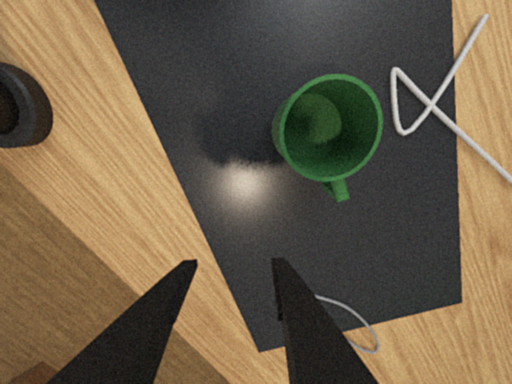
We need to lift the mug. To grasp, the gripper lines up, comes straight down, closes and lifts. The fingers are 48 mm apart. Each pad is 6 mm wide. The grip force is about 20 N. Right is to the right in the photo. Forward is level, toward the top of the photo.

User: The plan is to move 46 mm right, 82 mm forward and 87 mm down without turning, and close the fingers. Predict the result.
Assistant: It's held firmly, and lifts cleanly.
